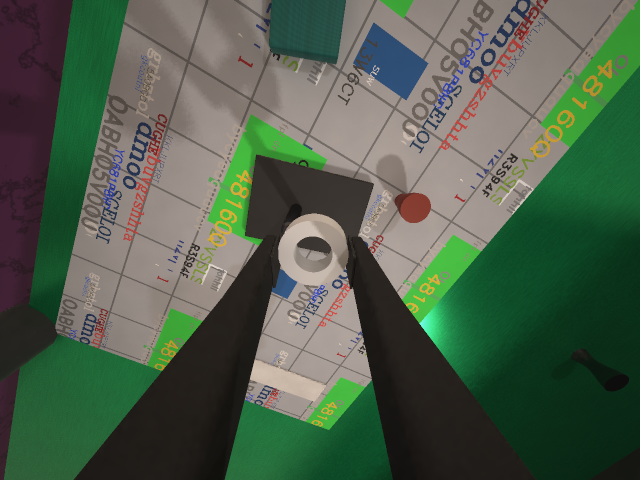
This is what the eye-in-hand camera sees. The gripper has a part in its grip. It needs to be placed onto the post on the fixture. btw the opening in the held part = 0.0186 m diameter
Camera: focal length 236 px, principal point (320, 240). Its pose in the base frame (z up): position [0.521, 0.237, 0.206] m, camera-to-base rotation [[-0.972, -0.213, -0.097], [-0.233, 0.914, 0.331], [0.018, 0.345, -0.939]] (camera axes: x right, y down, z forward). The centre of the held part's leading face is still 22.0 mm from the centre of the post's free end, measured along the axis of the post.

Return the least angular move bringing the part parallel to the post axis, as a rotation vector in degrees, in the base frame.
[1, -3, 0]
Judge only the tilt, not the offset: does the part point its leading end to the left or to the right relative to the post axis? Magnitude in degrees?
Right, 3.1°
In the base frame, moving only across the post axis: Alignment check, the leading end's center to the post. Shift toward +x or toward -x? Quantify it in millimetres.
+x, 15.6 mm
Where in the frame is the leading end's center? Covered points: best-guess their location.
(314, 244)
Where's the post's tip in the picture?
(288, 230)
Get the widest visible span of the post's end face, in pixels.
11 px
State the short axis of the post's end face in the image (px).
11 px
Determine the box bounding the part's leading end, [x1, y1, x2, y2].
[283, 213, 346, 272]
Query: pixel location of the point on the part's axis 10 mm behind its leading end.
(313, 251)
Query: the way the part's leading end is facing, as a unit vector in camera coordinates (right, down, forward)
[0.04, -0.35, 0.94]
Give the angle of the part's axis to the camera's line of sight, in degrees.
21.6°
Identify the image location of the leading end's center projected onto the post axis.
(284, 243)
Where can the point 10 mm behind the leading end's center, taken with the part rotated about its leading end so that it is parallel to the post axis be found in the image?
(314, 251)
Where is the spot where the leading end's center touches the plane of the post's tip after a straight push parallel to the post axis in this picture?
(314, 231)
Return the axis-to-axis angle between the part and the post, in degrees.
3.1°
